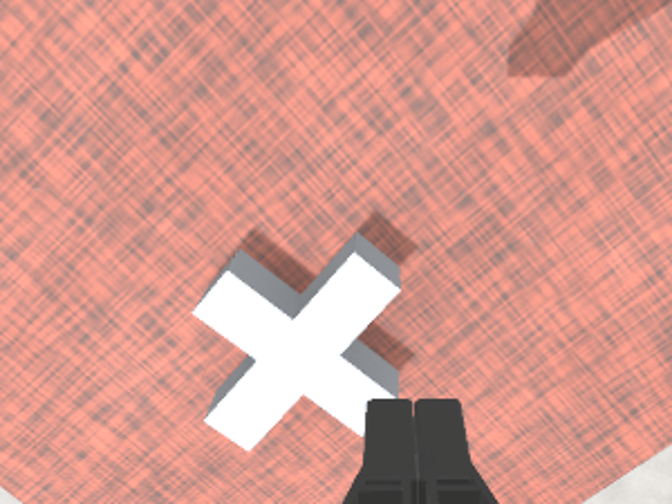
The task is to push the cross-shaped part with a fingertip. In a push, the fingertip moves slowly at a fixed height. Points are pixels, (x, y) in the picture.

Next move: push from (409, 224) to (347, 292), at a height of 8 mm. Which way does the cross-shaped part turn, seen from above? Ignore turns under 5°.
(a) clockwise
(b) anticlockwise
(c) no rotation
c
